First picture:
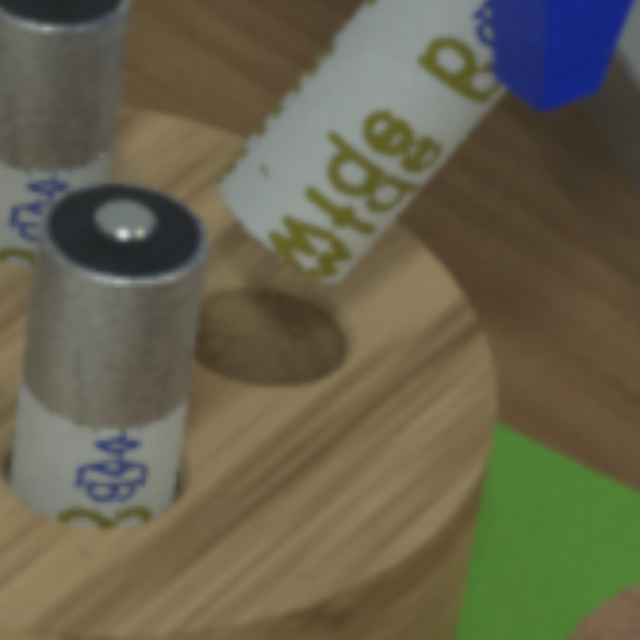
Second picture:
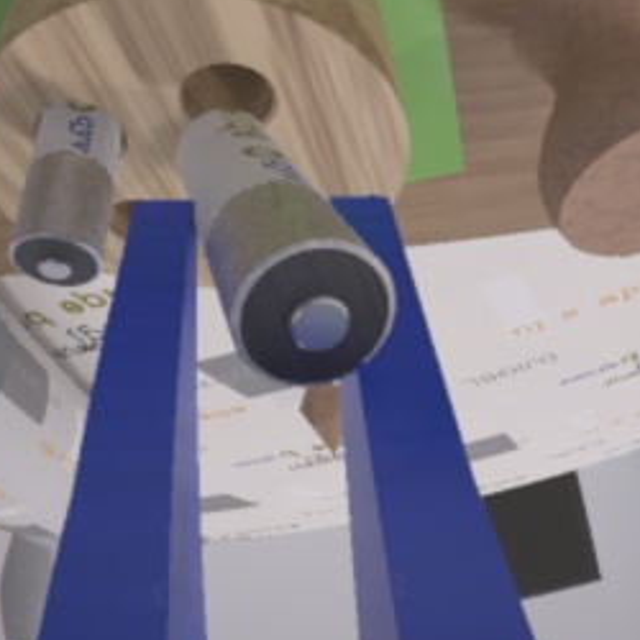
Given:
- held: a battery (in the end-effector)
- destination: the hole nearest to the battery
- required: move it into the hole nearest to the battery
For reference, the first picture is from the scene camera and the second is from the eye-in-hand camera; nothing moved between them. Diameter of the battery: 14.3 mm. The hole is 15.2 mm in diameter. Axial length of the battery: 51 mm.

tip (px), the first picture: [277, 230]
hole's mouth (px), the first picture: [263, 330]
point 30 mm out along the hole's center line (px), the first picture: [305, 54]
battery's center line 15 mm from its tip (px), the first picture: [384, 106]
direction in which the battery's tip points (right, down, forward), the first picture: [-0.61, 0.74, 0.30]
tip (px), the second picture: [224, 155]
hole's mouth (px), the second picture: [226, 102]
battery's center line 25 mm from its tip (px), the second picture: [257, 214]
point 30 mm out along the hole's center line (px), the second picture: [223, 263]
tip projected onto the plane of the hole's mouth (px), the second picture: [225, 102]
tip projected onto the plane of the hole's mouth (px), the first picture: [262, 330]

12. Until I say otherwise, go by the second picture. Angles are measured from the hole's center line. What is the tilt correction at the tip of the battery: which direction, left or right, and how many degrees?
Right, 9°

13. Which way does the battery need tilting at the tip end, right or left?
Right

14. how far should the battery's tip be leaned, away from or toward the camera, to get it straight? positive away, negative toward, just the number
-33°

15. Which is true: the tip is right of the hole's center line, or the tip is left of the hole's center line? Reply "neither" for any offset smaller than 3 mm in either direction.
neither

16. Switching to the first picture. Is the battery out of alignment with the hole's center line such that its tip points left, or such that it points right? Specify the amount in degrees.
31° left
